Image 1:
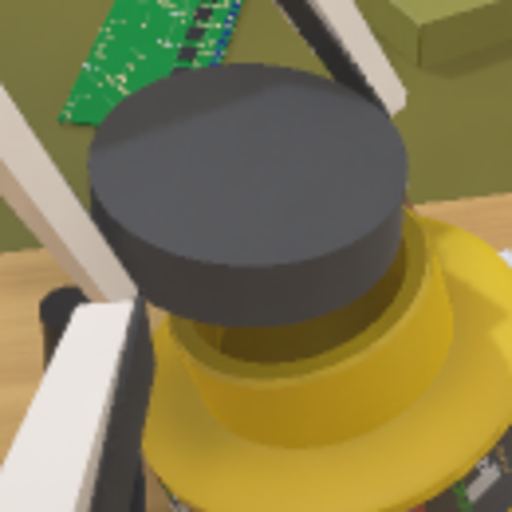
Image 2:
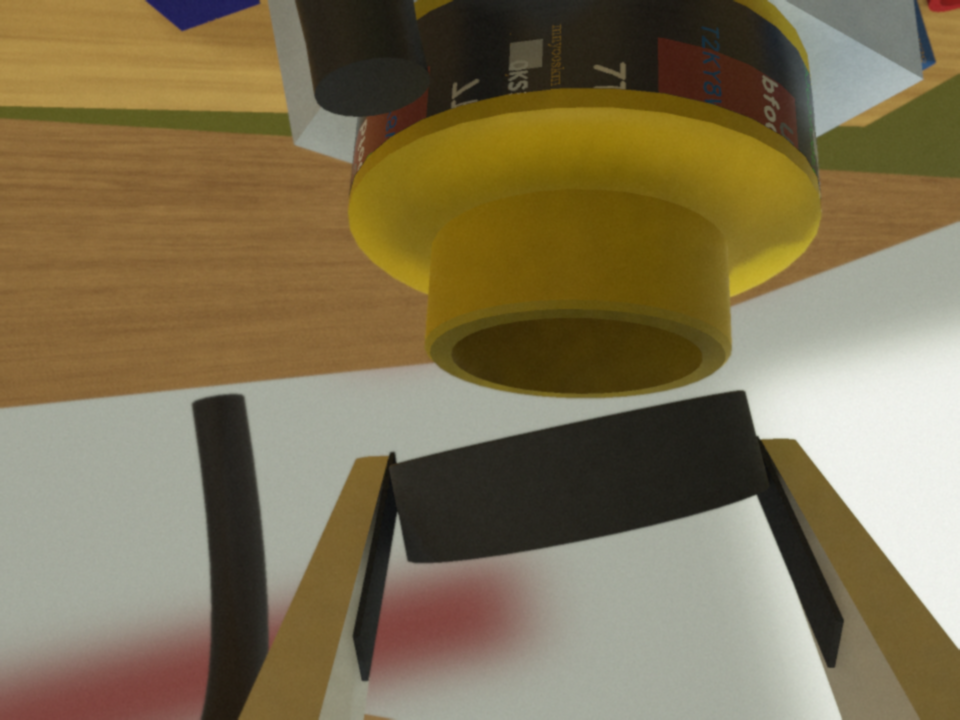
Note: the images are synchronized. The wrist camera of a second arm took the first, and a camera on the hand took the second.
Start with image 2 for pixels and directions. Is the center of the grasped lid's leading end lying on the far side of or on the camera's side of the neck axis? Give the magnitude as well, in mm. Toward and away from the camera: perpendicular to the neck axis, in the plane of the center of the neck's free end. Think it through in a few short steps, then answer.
Image 2: leading end at (563, 429), neck at (574, 361)
Image 1: leading end at (247, 218), neck at (296, 277)
Let g be the gap along the axis, d the offset away from image 2's camera, and s the offset to the right in image 2
s ≈ -1.6 mm
In image 2 it looks 11.0 mm out along the axis: 0.95 g + 0.3 d = 11.0
In image 1 it looks 13.4 mm out along the axis: 0.74 g - 0.59 d + 0.31 s = 13.4
Solving: g = 13.6 mm, d = -6.5 mm
So: Camera's side, 6.5 mm

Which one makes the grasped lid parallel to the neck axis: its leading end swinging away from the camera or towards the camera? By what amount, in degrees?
Away, 12 degrees

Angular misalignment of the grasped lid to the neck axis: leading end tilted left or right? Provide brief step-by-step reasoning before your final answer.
Leading end at (563, 429)
10 mm back along its center line: (577, 490)
If it were straight, that would be at (562, 491)
The difference has a component of 15.0 px right
At about 6.36 px/mm, that's 15.0 / 6.36 = 2.4 mm
Its rear end leans asin(2.4 / 10) = 14° that way, so its leading end points left
So: Left
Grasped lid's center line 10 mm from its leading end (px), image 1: (247, 176)
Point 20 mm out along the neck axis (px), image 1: (265, 200)
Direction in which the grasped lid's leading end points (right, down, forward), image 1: [-0.05, 0.79, 0.61]
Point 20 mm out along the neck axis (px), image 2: (572, 476)
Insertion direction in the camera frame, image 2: [0.05, -0.95, 0.30]
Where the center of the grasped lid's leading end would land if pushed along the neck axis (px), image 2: (565, 349)
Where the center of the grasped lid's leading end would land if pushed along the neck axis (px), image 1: (268, 269)

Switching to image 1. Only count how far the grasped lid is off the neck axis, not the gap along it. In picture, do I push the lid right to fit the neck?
Yes
